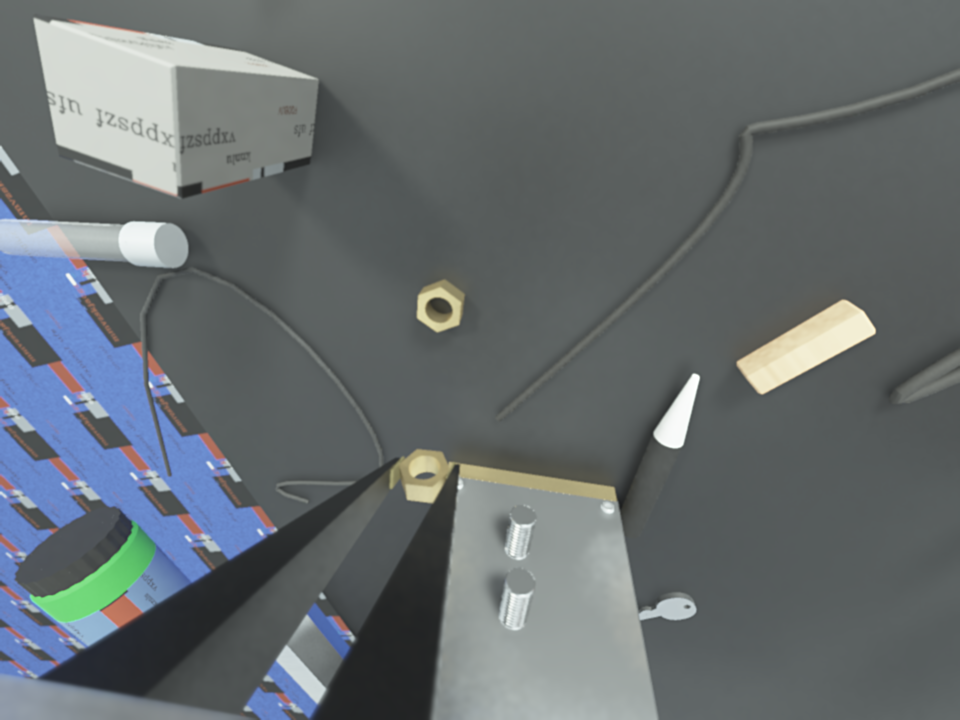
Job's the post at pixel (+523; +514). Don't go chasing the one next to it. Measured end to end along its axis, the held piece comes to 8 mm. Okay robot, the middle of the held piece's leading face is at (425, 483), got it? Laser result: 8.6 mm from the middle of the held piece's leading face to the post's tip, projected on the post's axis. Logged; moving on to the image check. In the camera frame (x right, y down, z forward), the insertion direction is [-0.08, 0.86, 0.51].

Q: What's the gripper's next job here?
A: Swing the held piece's back end 4° right and 4° to the far side, pivoting on its leading end. Shift the held piece 36 mm right and 1 mm to the near side. Then push it straight on.
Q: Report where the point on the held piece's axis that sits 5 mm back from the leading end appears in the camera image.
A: (425, 474)
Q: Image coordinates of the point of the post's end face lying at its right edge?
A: (536, 516)
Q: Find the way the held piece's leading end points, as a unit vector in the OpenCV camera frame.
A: [-0.01, 0.82, 0.57]
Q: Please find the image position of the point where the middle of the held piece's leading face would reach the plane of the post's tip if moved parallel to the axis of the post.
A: (425, 499)
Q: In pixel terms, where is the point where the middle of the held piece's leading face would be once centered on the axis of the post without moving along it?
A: (526, 498)
